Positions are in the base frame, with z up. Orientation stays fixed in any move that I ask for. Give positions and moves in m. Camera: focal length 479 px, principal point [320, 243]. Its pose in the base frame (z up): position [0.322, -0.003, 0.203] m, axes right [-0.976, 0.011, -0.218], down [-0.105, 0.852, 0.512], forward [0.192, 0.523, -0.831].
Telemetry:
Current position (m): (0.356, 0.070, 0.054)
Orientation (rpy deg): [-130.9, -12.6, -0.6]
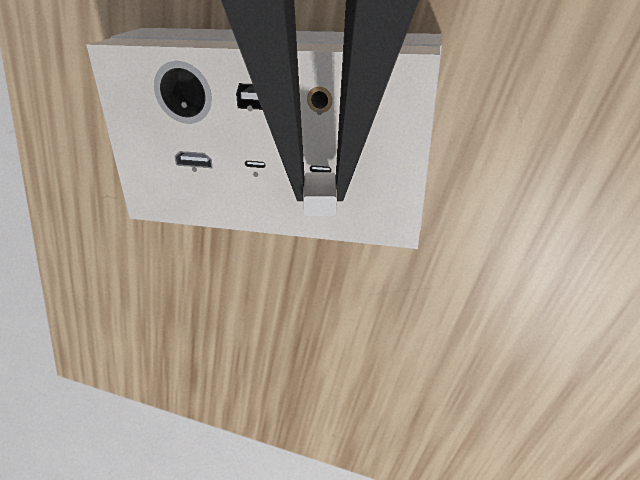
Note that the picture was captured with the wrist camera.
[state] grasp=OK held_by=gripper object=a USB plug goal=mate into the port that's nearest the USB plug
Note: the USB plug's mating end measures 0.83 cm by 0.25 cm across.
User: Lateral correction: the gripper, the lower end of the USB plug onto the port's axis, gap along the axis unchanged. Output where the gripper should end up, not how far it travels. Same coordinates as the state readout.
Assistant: (0.357, 0.069, 0.054)

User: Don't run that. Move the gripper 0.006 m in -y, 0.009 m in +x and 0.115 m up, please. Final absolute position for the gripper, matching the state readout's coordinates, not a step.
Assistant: (0.365, 0.064, 0.169)

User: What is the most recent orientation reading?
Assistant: [-130.9, -12.6, -0.6]
